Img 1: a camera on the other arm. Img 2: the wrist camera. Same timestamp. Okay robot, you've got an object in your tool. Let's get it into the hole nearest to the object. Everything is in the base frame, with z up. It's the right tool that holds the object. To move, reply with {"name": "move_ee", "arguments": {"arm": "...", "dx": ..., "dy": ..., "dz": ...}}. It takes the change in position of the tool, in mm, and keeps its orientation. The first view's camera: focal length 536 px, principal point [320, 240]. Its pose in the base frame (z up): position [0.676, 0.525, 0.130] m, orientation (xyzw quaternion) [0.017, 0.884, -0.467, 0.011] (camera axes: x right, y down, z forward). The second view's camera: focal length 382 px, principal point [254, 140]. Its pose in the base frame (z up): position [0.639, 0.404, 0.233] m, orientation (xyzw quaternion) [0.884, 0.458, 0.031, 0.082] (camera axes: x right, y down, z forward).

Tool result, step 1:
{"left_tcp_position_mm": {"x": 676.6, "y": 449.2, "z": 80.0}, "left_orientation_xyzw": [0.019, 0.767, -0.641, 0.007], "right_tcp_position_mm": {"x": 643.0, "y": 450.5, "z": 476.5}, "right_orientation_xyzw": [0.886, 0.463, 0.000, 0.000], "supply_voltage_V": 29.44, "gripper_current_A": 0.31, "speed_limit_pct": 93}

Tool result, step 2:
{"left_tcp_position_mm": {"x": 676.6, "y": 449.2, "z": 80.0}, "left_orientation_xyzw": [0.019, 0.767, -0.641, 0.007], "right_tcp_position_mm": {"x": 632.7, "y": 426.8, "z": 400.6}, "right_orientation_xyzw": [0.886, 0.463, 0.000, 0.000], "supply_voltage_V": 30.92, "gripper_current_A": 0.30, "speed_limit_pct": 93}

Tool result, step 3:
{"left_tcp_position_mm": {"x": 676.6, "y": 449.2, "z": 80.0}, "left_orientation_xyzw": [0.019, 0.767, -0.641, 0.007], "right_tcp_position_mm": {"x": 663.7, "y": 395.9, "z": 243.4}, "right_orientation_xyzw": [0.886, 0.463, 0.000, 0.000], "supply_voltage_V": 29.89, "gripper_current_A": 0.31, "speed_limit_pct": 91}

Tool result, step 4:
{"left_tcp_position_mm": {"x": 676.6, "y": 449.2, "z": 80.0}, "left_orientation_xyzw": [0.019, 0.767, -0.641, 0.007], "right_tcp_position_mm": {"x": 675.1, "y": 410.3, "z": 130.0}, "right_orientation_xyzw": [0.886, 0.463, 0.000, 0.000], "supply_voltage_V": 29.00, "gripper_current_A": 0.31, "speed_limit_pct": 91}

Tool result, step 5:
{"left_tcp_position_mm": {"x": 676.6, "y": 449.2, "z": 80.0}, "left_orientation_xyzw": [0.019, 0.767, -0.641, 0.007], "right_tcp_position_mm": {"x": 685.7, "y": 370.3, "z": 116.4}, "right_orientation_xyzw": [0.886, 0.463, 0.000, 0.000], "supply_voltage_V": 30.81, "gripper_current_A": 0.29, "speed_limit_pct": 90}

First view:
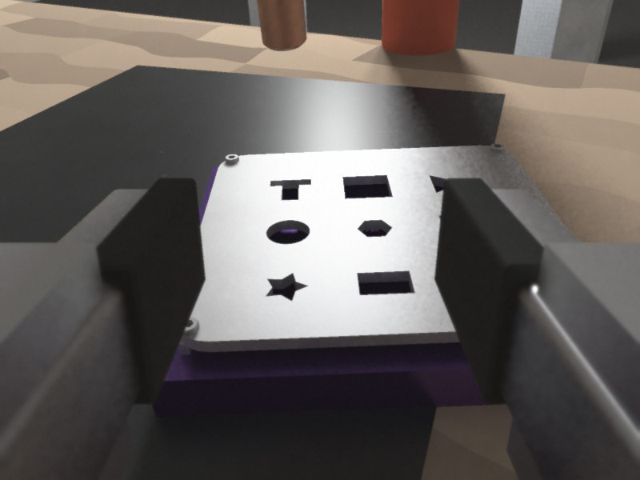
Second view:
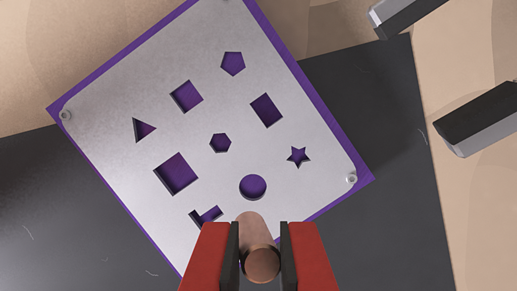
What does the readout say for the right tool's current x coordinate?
685.7

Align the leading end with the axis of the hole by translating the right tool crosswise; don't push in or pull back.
{"name": "move_ee", "arguments": {"arm": "right", "dx": 3.8, "dy": -2.6, "dz": 0.0}}
